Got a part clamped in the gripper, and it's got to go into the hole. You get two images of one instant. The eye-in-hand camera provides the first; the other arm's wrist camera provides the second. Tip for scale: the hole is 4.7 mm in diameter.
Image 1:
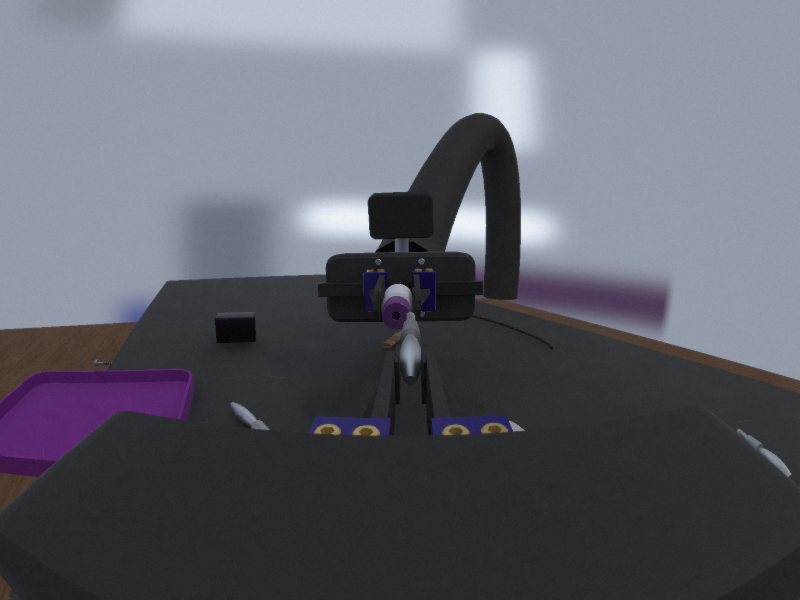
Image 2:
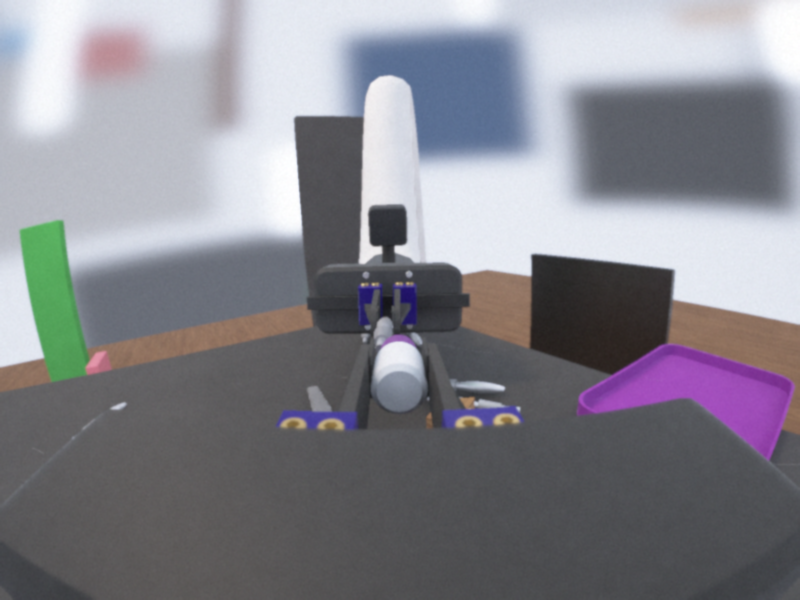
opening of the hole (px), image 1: (396, 316)
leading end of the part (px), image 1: (410, 315)
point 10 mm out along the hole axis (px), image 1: (395, 321)
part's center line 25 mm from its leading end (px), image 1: (410, 333)
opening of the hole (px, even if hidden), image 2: (398, 351)
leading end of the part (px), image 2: (380, 349)
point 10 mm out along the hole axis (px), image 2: (398, 345)
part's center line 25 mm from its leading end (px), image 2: (382, 336)
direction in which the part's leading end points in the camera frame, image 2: [0.00, 0.11, -0.99]
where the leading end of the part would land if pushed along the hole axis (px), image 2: (380, 350)
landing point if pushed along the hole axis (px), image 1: (410, 314)
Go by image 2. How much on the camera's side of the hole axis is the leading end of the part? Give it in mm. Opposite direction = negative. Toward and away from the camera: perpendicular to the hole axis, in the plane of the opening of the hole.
0
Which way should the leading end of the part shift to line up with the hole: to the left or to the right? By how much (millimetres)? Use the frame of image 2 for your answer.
8 mm right
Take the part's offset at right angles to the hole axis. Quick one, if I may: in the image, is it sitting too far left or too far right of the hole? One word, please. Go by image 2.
left
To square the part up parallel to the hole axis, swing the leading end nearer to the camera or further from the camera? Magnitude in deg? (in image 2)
3° further
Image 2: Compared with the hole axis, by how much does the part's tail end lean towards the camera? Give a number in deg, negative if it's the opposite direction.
-3
